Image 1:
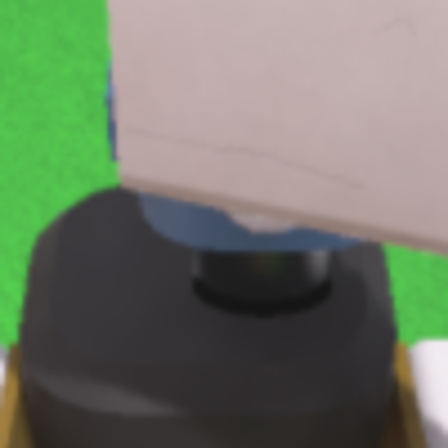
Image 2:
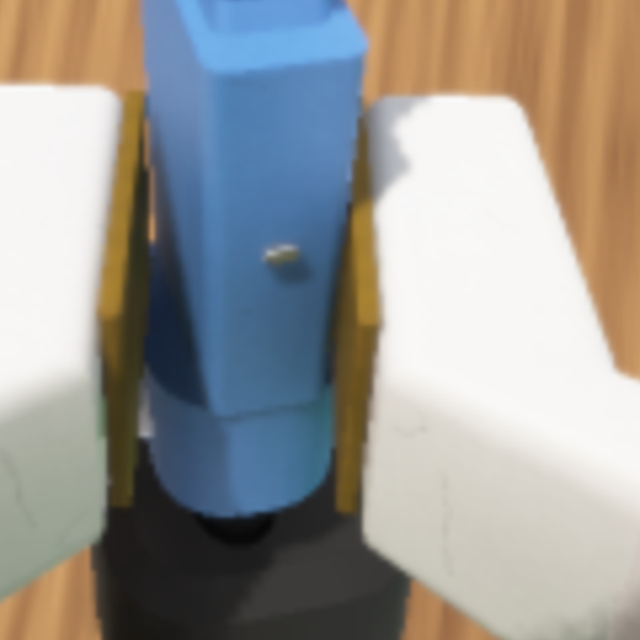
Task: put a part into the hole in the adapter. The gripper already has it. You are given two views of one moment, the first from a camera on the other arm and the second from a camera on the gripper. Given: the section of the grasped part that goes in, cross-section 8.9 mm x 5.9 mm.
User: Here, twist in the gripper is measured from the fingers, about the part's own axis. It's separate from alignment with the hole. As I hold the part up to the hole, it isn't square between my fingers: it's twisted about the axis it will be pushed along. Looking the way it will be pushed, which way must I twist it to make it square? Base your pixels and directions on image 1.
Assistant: Clockwise
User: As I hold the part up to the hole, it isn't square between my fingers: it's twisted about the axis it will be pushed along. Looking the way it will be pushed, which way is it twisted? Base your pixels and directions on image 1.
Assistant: Counterclockwise
